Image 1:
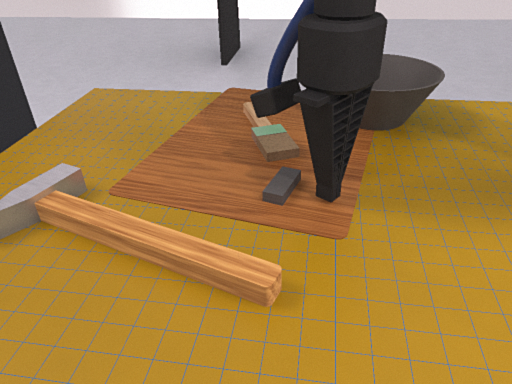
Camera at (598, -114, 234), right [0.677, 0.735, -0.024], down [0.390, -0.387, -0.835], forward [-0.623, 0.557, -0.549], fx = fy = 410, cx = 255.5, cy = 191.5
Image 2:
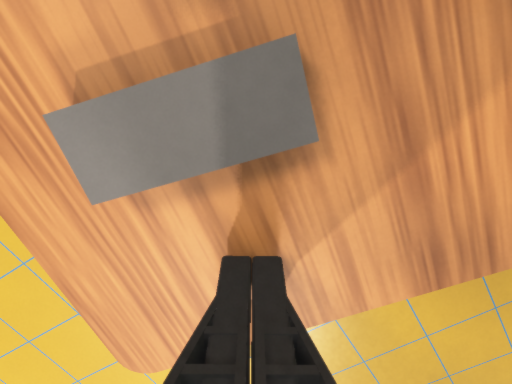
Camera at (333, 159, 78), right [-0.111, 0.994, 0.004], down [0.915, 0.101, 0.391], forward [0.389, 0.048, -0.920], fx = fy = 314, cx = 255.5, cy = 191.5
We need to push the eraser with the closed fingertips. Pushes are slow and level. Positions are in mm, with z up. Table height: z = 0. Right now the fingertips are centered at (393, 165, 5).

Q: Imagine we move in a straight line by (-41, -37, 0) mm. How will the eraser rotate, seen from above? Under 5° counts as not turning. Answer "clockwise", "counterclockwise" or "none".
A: clockwise

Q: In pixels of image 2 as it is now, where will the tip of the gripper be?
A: (112, 129)

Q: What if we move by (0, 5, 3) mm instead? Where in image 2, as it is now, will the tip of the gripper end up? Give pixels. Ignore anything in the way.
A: (268, 292)

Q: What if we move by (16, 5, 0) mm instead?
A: (261, 326)
